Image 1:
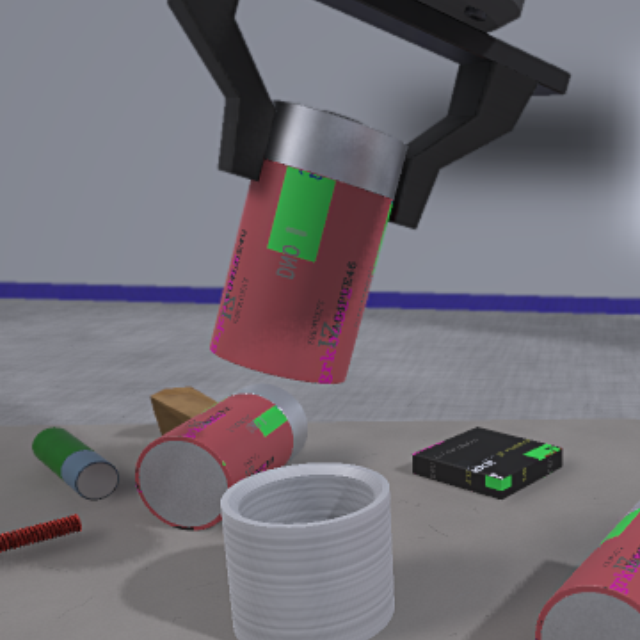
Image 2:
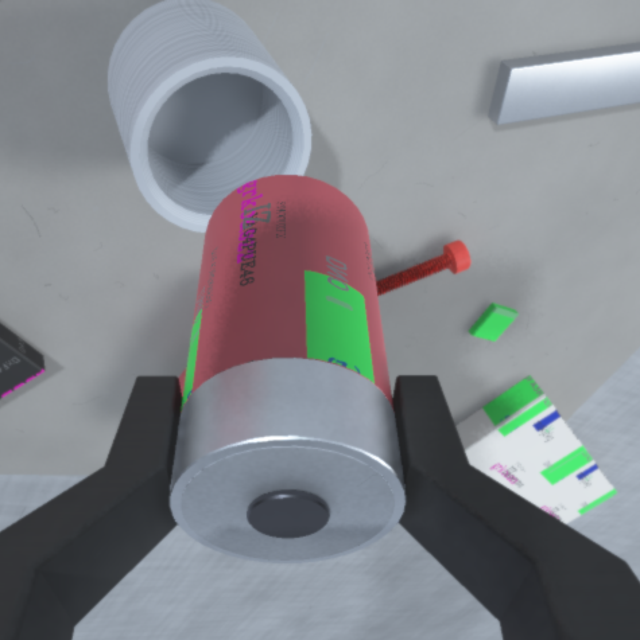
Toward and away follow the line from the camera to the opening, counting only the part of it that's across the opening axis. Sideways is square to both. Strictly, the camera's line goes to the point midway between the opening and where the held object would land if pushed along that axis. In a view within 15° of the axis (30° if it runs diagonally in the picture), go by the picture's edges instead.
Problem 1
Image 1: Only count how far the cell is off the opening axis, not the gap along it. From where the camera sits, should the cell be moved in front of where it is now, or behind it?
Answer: in front
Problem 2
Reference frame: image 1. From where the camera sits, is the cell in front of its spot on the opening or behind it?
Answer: behind
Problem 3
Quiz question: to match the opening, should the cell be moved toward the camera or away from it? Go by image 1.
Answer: Toward it
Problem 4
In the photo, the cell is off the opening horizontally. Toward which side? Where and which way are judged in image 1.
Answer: The left side
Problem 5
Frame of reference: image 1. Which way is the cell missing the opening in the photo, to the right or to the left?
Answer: It's missing it to the left.
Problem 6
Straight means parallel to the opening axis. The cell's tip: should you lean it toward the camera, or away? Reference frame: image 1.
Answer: away
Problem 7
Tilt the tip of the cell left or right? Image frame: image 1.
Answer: Right
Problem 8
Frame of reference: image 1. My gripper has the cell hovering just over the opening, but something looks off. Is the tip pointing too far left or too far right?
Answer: Too far left.
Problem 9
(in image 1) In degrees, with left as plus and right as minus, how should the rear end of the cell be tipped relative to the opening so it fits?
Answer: +18°
